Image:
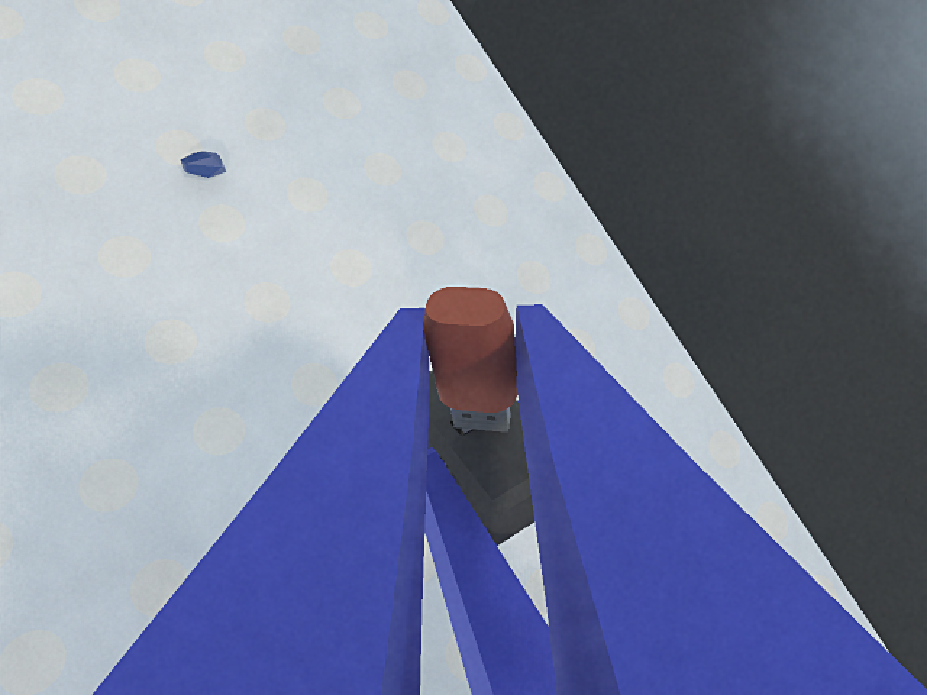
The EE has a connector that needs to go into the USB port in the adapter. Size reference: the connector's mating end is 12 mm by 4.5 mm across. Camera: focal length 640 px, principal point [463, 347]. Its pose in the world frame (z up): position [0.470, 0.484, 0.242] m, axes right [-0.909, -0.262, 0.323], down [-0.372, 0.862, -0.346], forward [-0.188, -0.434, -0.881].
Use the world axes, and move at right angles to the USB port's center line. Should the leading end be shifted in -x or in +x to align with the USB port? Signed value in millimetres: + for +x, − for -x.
+1.0
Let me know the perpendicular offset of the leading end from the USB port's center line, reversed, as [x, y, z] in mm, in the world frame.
[1.0, -1.6, -1.0]
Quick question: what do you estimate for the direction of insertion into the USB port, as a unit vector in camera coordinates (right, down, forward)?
[0.02, 0.68, 0.73]
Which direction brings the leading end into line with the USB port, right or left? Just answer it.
left
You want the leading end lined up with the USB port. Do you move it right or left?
left
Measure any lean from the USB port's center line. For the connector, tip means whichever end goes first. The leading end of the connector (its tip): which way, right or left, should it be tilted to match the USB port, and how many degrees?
Left, 5°
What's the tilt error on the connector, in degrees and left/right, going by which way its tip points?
5° right
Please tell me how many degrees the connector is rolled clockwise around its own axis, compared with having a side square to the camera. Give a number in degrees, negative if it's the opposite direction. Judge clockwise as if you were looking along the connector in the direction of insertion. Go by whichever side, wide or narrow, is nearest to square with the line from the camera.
+16
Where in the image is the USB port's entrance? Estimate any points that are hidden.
[478, 416]
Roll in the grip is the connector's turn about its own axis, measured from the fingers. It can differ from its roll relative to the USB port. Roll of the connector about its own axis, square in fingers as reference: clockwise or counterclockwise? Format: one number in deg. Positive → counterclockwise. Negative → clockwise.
-11
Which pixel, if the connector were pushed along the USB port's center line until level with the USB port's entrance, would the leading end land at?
[482, 423]
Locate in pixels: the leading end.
[482, 421]
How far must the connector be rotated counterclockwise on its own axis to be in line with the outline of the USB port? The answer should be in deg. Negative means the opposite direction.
+43
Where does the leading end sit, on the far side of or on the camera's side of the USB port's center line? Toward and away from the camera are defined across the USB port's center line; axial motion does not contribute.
camera's side
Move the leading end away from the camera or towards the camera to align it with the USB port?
away
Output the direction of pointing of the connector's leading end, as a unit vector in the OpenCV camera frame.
[0.10, 0.61, 0.78]
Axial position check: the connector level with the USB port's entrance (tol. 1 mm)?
yes
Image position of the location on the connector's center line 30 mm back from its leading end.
[469, 337]
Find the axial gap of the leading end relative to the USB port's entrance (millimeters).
0.7 mm
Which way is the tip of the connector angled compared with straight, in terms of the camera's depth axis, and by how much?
Away from the camera, 5°
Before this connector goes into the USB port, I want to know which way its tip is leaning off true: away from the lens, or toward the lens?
Away from the lens
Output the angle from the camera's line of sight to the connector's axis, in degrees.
32 degrees
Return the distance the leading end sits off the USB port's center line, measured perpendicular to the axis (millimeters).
2.1 mm
